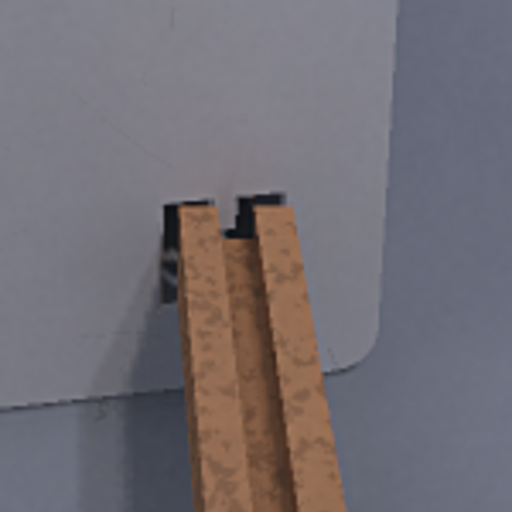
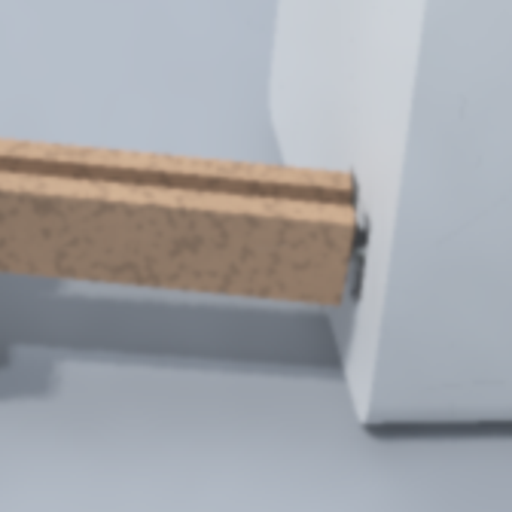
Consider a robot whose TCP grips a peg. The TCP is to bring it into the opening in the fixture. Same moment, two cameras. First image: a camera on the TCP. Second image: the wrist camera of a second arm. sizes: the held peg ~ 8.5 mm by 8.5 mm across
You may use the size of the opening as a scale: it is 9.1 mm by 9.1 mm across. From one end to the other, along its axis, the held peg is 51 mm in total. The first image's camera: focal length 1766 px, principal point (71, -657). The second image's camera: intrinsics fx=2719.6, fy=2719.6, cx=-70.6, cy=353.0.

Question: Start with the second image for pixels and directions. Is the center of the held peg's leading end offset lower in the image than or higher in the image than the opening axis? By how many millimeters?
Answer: Higher, 0.1 mm
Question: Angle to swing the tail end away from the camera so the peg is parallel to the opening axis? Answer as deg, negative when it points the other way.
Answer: -5
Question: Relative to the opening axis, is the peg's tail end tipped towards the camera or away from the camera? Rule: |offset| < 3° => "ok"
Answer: Away
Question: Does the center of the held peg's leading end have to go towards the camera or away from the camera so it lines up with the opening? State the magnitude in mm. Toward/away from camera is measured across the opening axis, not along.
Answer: Away, 0.9 mm
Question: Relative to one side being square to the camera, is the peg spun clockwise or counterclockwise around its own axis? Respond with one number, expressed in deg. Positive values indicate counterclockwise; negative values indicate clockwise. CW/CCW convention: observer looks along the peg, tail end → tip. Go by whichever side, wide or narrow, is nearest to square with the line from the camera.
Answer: -33
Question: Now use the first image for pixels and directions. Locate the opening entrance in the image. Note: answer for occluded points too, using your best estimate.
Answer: (222, 252)
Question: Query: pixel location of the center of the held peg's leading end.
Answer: (234, 253)
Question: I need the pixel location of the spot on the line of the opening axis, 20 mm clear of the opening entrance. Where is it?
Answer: (289, 484)
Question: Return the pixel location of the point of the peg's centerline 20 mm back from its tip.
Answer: (262, 479)
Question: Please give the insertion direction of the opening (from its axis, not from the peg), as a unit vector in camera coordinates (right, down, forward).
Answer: [-0.14, -0.26, 0.96]
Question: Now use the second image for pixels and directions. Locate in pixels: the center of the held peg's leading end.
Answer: (346, 239)
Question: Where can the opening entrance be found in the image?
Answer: (354, 240)
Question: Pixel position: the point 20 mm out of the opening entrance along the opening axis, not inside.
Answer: (127, 242)
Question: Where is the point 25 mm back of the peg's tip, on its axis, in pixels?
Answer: (61, 210)
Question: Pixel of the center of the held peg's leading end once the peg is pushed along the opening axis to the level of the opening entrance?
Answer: (356, 238)
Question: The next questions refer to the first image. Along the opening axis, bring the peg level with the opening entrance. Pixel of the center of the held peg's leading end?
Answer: (231, 244)
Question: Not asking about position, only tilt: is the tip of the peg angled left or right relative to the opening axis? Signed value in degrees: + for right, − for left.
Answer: 7
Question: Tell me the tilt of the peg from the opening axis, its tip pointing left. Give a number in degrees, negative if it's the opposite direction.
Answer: -7
